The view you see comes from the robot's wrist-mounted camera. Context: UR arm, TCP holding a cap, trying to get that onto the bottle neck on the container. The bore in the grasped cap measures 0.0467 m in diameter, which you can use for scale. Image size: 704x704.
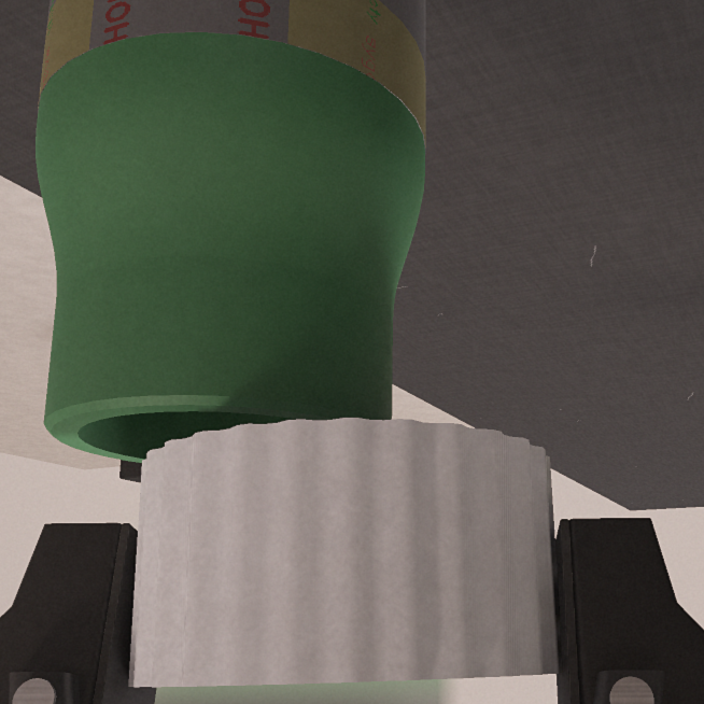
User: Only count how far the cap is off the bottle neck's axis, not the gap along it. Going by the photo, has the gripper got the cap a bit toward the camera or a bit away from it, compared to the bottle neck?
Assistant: A bit toward the camera, 6 mm.

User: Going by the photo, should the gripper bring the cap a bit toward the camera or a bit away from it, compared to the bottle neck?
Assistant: A bit away from the camera, 6 mm.
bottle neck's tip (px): (224, 443)

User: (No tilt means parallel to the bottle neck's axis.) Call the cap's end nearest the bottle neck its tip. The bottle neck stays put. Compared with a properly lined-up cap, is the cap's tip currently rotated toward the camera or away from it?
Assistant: The tip is rotated 2° away from the camera.

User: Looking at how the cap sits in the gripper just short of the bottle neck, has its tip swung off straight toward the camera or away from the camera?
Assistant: Its tip has swung 2° away from the camera.
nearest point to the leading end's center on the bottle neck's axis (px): (222, 473)
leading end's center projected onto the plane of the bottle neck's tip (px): (351, 438)
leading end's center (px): (350, 469)
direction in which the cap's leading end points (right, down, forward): [-0.03, -0.96, 0.27]
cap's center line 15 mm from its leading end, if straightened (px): (348, 587)

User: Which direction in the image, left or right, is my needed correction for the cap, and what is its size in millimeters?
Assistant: Left, 17 mm

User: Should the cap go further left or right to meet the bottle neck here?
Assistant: left
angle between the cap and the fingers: 10°
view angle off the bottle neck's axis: 79°
